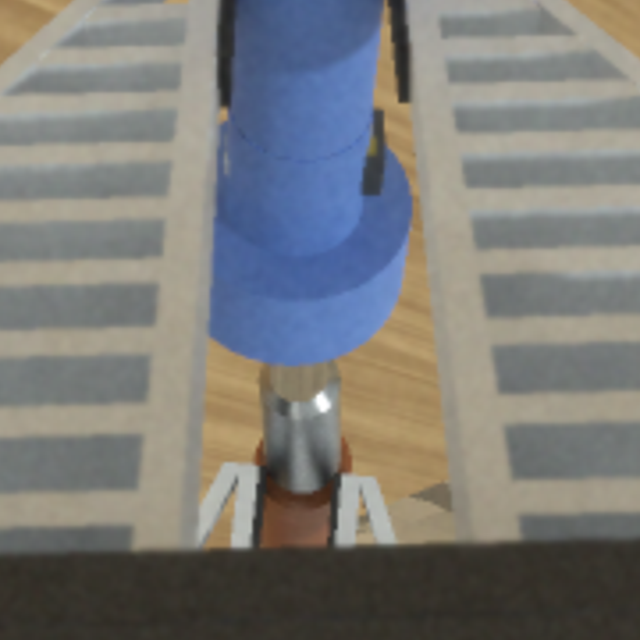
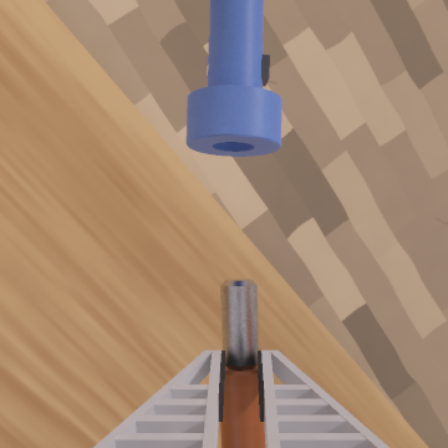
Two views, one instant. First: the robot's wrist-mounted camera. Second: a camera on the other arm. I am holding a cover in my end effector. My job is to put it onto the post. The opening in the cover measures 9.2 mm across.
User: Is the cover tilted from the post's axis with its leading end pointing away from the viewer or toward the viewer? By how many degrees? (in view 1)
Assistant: 4° toward

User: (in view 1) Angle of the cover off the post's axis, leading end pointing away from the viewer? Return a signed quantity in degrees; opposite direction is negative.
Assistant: -4

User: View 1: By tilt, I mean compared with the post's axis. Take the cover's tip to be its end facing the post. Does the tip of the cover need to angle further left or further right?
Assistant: Further right

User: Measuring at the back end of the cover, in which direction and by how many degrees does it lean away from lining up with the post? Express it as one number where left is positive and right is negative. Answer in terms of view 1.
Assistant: -4°

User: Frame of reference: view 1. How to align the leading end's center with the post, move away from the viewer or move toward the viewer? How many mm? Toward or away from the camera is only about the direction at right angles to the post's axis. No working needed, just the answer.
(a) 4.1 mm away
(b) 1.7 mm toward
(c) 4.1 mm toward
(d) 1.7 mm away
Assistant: a
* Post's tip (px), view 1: (299, 374)
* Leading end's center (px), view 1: (288, 265)
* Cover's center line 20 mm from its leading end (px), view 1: (299, 126)
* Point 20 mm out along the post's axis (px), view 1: (295, 275)
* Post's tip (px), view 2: (238, 279)
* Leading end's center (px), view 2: (233, 146)
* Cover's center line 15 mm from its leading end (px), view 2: (235, 77)
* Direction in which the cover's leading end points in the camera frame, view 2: [-0.02, 1.00, 0.01]
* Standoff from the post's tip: 29.1 mm
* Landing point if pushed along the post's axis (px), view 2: (238, 280)
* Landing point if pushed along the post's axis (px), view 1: (295, 412)

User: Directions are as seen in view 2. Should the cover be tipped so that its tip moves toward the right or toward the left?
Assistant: Its tip should move toward the right.
